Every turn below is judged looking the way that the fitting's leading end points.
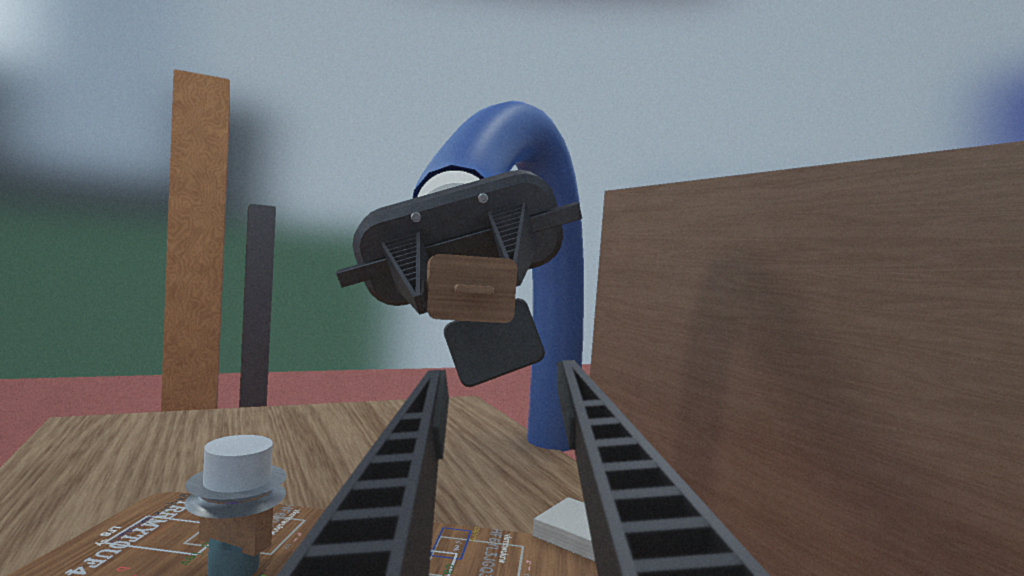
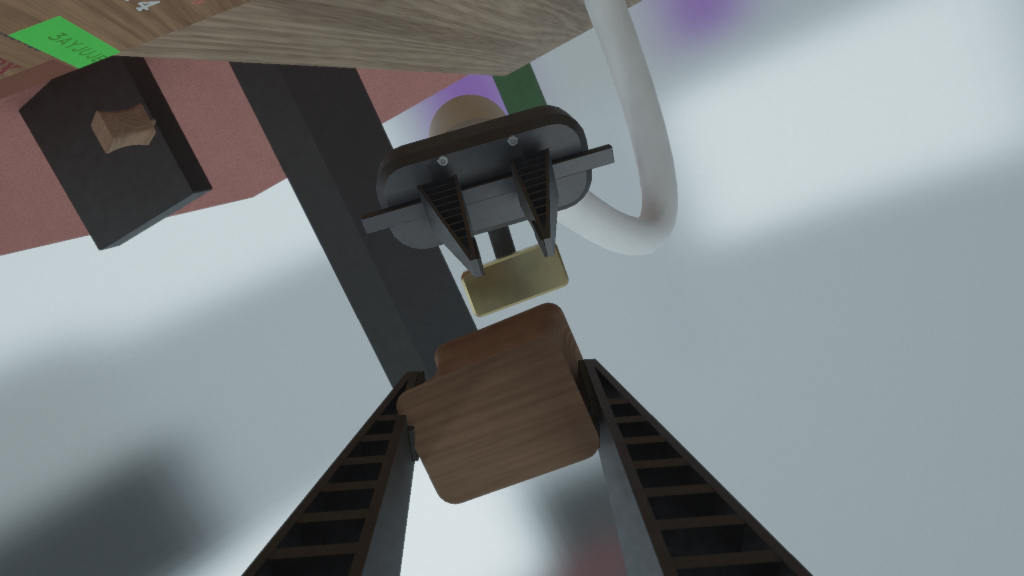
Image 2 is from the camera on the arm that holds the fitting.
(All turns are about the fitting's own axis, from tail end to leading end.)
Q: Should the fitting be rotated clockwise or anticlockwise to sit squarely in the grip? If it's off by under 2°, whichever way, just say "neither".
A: Clockwise
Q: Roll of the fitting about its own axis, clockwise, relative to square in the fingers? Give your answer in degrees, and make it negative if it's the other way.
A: -20.0
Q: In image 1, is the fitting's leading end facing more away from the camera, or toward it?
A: Toward
